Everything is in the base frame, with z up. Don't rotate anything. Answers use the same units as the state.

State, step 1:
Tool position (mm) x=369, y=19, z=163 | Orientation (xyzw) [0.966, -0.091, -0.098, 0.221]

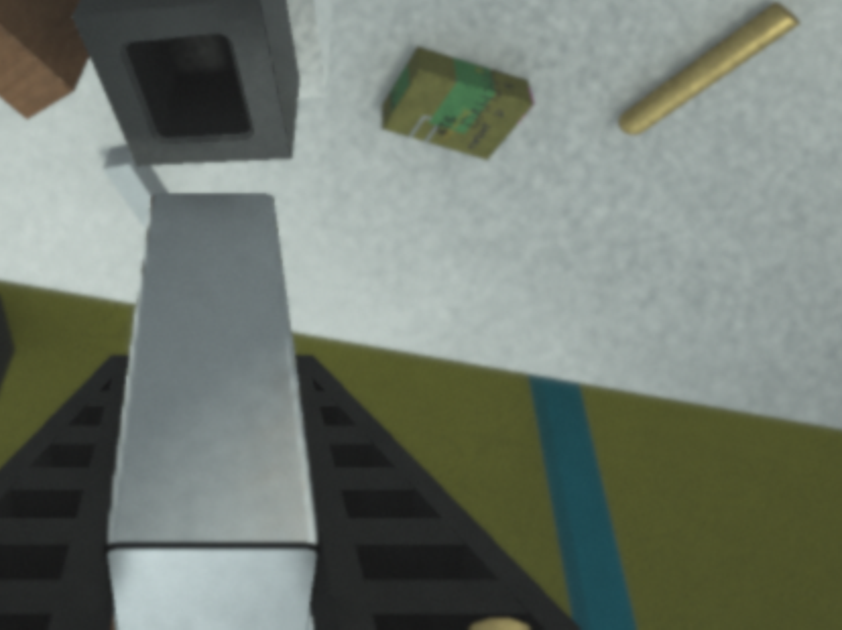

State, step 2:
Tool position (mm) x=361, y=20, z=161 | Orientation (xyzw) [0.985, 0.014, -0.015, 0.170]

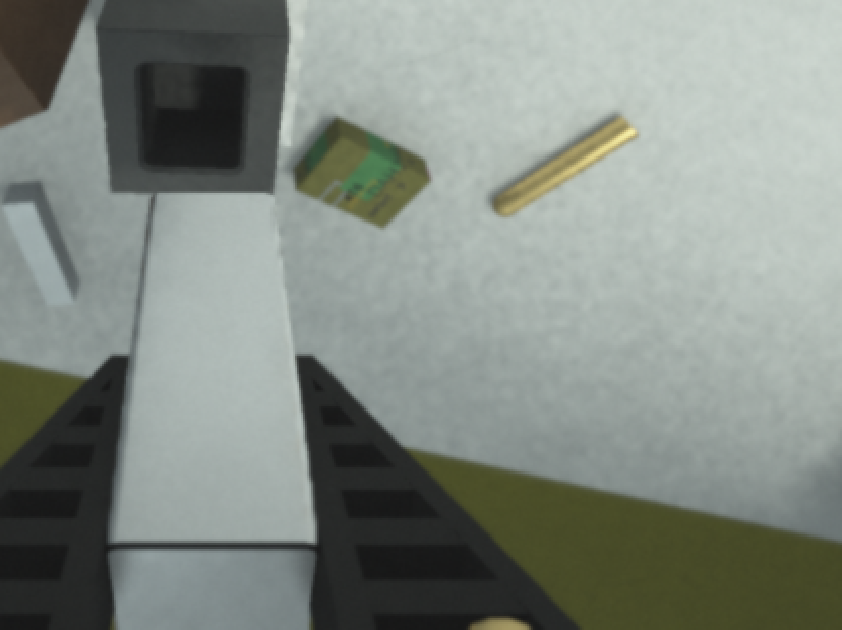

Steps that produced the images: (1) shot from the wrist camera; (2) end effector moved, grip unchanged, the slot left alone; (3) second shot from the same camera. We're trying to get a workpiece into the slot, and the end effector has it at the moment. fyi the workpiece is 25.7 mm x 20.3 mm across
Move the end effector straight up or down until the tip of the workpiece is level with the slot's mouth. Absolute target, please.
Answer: x=361, y=20, z=125
